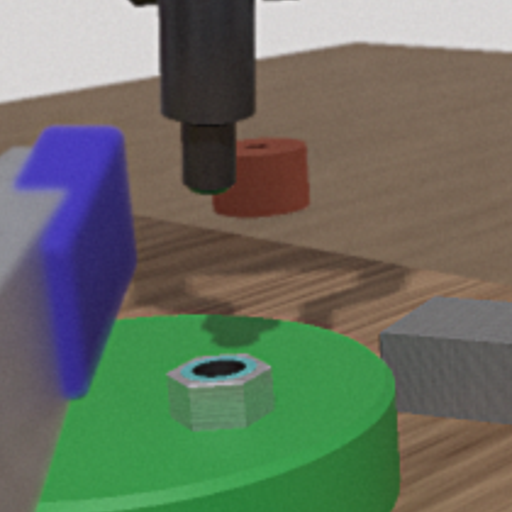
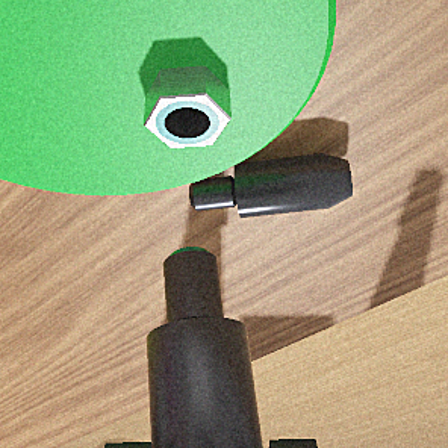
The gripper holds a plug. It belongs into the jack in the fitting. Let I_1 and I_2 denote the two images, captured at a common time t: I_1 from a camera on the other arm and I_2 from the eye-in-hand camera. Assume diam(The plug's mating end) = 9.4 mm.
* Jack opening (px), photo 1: (219, 368)
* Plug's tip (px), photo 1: (209, 189)
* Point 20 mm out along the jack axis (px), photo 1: (210, 259)
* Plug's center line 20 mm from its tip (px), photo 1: (207, 77)
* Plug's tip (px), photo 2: (189, 254)
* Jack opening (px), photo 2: (187, 123)
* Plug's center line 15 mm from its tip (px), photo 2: (197, 340)
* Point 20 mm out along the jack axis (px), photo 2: (186, 201)
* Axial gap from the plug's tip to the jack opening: 32.2 mm
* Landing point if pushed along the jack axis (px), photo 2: (189, 118)
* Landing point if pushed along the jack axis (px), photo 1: (223, 365)
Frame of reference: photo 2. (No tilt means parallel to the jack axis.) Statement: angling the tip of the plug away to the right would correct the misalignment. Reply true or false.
true
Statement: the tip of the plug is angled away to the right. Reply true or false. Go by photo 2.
false
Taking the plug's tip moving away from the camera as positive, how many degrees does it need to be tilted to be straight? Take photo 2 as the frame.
6°
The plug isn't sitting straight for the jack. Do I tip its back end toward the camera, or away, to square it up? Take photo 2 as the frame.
Toward
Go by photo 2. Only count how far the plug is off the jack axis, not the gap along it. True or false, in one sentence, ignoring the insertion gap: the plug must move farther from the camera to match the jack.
True, it must move farther from the camera.
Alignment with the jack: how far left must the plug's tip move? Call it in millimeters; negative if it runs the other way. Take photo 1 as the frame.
0.8
